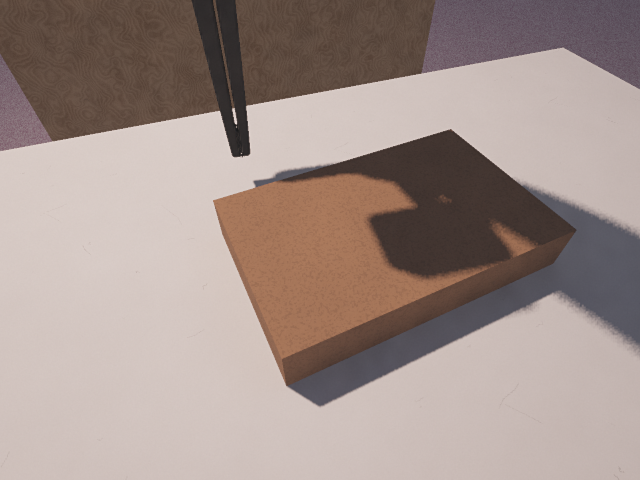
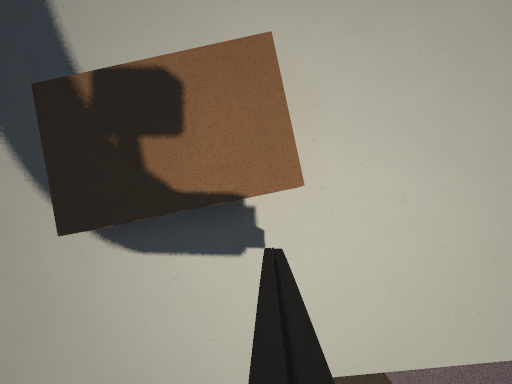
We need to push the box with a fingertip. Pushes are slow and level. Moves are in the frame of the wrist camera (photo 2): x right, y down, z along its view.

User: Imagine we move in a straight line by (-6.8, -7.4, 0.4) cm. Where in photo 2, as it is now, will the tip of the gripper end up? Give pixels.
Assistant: (184, 158)

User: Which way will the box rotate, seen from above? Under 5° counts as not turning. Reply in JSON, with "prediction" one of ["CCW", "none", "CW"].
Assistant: {"prediction": "none"}

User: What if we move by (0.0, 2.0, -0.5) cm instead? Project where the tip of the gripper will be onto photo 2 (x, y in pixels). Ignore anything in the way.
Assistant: (273, 286)
